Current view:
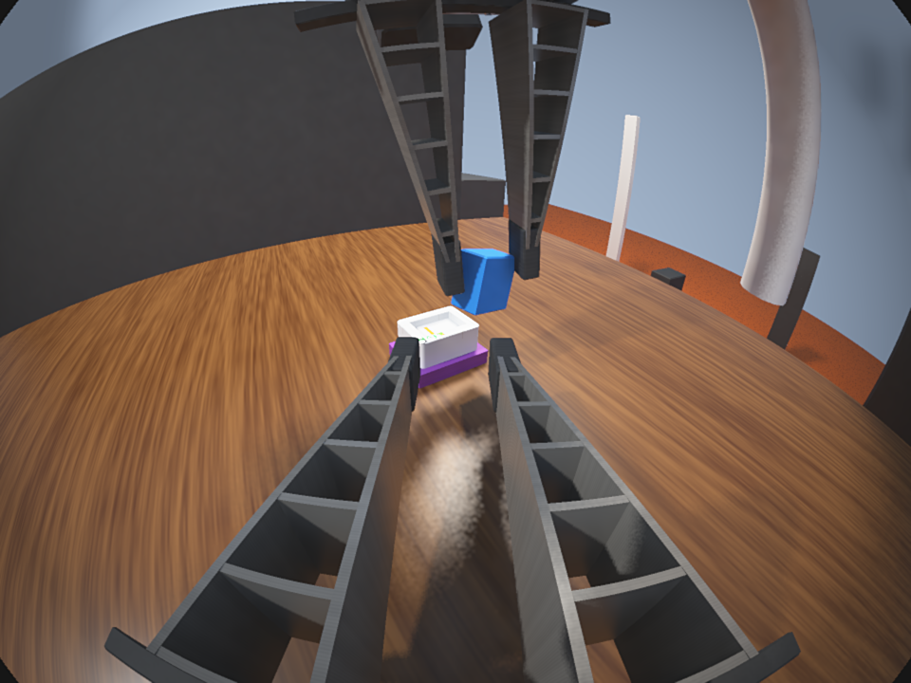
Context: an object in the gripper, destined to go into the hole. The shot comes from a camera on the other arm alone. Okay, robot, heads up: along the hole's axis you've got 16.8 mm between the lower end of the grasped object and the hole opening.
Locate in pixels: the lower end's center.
(479, 307)

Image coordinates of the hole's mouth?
(437, 323)

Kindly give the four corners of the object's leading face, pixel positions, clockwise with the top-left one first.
(453, 305), (482, 300), (503, 309), (474, 315)

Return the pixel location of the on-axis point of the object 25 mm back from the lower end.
(489, 257)

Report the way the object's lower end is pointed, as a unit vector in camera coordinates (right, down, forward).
[-0.17, 0.90, 0.41]

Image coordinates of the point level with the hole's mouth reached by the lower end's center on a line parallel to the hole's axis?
(476, 336)

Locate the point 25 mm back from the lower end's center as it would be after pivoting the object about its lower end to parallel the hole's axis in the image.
(482, 258)

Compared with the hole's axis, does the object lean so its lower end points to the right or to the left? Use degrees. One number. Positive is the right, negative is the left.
-8

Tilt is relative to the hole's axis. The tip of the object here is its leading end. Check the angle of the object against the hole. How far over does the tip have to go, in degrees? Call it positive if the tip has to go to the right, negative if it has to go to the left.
+8°

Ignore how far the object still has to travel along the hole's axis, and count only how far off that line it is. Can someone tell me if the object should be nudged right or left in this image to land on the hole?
It should be nudged left.

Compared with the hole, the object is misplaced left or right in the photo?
Right

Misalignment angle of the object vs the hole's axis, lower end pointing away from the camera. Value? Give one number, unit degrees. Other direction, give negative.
-7

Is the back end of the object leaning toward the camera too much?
No

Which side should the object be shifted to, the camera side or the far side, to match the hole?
The far side, 13.0 mm.

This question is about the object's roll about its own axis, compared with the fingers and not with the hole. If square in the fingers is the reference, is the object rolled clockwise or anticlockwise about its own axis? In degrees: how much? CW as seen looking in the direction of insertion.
anticlockwise, 31°

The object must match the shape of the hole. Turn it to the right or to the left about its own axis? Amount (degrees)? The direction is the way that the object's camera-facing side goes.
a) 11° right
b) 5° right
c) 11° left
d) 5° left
c

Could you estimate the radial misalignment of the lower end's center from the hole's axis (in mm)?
24.6 mm
